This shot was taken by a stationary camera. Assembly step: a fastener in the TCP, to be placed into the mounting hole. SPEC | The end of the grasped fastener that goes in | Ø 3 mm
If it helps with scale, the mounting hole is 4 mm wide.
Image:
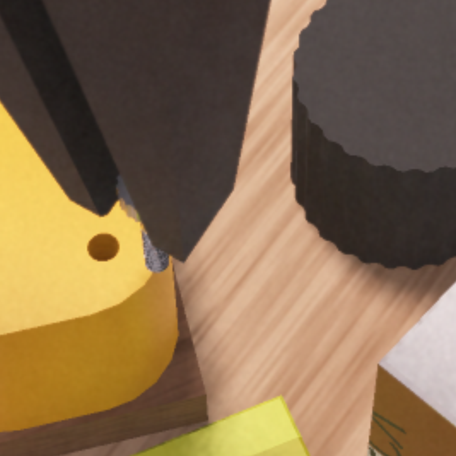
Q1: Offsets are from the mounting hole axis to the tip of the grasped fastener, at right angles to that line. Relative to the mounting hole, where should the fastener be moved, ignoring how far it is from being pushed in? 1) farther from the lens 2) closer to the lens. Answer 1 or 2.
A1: 1
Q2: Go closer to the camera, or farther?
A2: Farther.
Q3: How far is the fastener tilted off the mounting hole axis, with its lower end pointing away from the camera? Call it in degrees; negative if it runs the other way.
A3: 0
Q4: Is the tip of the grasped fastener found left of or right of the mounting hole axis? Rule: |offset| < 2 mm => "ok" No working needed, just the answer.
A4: right
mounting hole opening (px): (103, 247)
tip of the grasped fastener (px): (157, 262)
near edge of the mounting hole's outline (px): (105, 261)
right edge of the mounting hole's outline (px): (119, 245)
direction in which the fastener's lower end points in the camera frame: [0.02, 0.54, 0.84]
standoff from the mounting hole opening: 6.5 mm
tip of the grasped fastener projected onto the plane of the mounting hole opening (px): (160, 287)
